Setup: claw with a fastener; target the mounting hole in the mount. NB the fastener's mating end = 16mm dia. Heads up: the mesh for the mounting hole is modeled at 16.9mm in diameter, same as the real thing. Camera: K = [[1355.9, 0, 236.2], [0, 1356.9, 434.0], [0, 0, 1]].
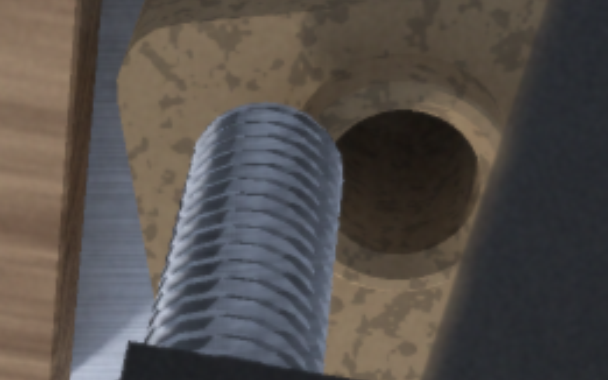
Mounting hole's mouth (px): (400, 193)
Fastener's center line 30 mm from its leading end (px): (234, 351)
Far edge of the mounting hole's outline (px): (396, 263)
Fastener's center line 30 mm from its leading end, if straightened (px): (248, 327)
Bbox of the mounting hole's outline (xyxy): [320, 118, 481, 263]
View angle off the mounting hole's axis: 28°
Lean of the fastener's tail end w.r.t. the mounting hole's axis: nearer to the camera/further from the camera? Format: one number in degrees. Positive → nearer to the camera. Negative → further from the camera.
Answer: -5
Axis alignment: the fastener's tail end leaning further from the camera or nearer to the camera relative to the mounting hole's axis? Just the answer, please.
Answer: Further
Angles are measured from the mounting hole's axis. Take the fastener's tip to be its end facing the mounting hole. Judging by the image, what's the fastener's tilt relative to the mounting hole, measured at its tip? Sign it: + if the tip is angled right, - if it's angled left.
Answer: 2°
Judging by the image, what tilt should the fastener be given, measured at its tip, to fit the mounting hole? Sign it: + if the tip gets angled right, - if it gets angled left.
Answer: -2°
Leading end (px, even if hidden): (267, 167)
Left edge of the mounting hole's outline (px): (320, 191)
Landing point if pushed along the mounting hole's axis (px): (268, 159)
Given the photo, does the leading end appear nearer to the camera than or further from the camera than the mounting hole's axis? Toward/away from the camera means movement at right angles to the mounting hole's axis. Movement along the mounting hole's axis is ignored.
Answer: Nearer
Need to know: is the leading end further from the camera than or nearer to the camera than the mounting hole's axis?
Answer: Nearer
